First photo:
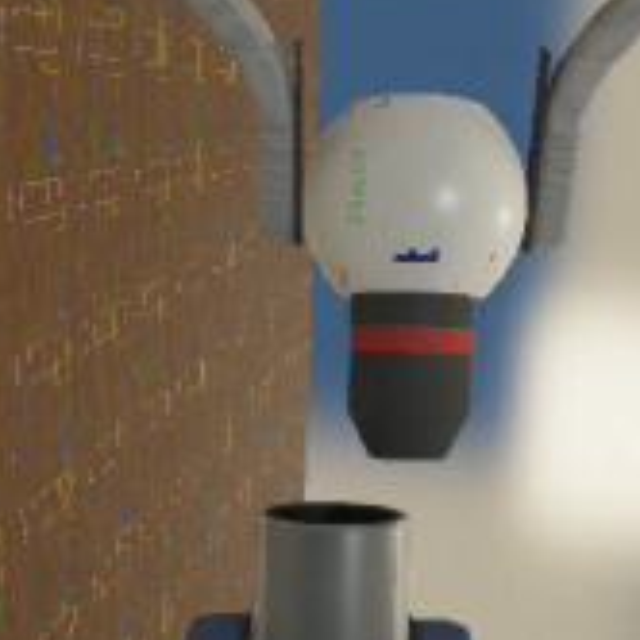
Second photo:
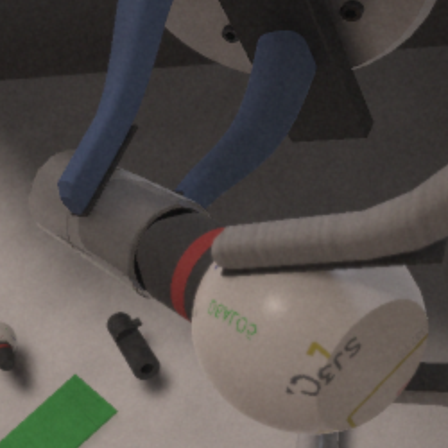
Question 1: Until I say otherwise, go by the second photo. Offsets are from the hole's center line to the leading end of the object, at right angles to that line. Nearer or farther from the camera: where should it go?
farther
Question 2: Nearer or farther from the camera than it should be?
nearer
